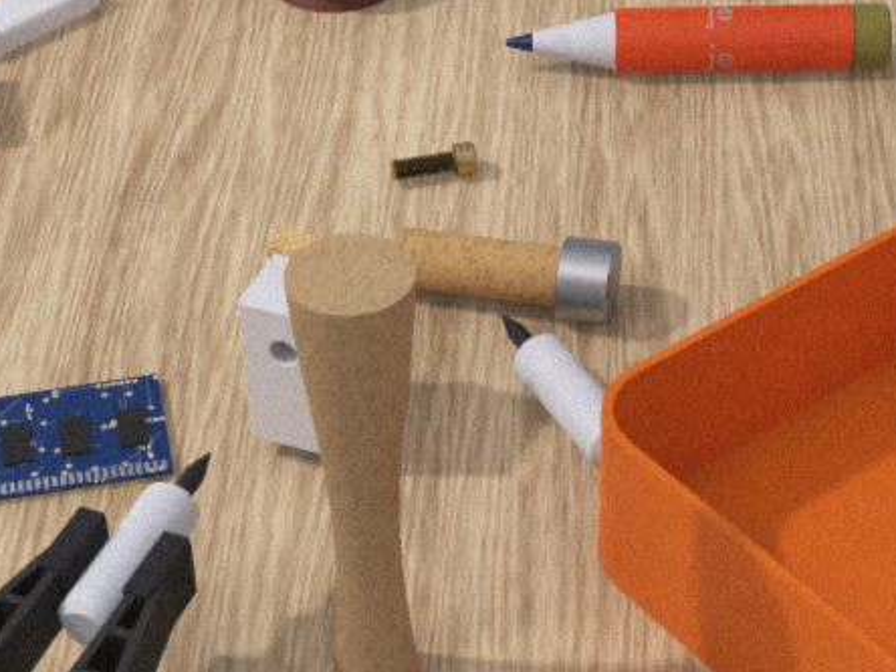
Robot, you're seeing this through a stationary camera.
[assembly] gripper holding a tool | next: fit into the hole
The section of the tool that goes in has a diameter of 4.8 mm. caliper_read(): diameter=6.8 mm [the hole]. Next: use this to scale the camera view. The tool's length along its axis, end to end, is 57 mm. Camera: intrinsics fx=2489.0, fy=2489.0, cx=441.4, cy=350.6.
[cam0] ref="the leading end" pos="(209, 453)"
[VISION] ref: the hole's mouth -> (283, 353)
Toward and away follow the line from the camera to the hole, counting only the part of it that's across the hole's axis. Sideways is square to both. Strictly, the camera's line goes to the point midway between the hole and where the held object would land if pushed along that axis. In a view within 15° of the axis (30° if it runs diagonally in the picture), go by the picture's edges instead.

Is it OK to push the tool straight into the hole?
Yes. It's lined up and straight, so slide it straight in.
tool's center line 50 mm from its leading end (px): (100, 606)
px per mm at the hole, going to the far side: 2.9
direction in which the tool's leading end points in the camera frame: [0.39, -0.60, 0.70]
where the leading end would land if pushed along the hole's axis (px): (282, 352)
